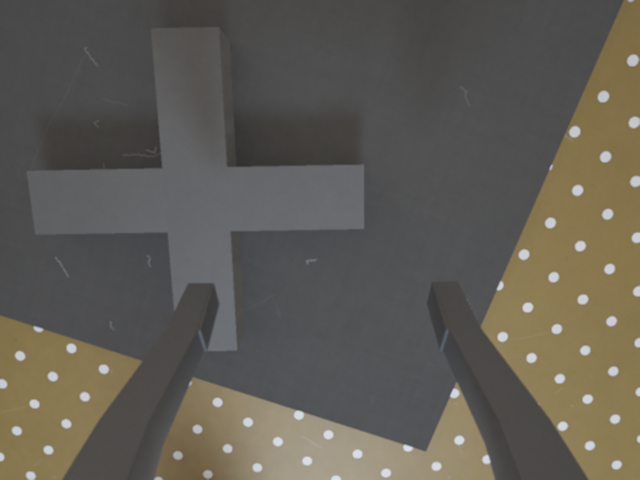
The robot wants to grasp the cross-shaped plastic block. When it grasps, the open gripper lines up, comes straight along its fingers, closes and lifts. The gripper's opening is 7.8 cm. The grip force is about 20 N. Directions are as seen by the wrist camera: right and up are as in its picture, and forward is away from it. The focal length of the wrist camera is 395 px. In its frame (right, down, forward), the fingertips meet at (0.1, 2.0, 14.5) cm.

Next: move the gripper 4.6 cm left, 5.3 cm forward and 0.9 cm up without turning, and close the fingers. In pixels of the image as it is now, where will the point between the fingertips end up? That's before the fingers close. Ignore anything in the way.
(229, 260)

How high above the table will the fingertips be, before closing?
1.2 cm

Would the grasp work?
Yes.
